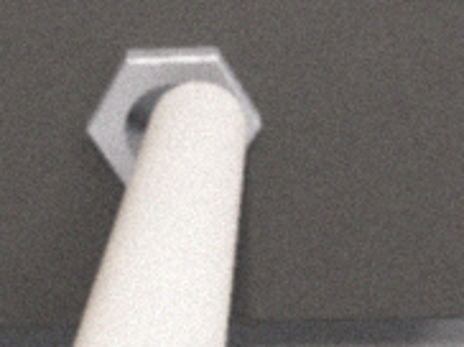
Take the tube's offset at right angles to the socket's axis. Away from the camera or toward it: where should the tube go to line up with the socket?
Away from it
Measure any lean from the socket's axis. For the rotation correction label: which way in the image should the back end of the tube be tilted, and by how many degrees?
Right, 4°
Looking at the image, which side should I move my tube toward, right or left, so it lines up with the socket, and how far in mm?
Left, 4 mm
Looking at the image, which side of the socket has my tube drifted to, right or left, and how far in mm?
Right, 4 mm
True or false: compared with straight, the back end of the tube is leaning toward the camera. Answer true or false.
true
